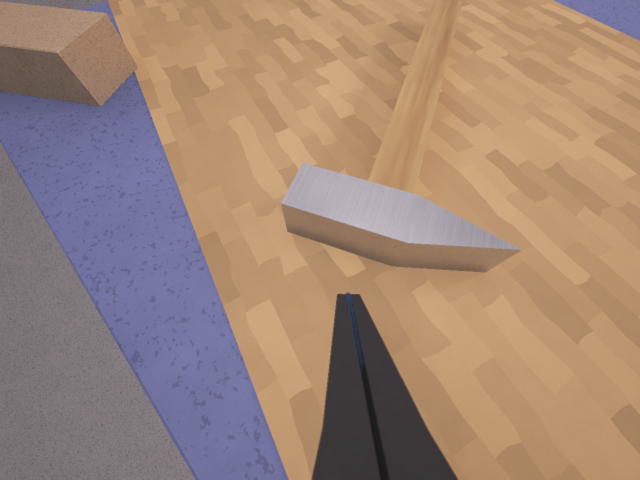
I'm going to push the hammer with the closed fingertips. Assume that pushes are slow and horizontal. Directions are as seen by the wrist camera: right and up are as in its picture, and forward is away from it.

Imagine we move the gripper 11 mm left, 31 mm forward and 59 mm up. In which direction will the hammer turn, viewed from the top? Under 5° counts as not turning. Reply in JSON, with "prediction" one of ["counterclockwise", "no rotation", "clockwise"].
{"prediction": "clockwise"}

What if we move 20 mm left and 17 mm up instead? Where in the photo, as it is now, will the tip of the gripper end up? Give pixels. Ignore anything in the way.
(301, 260)

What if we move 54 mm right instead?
(471, 300)
